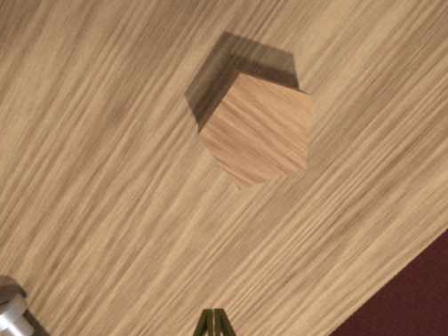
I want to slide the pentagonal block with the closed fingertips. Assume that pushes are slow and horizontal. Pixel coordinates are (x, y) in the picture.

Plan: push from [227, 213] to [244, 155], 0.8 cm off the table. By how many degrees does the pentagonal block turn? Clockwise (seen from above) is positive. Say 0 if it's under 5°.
0
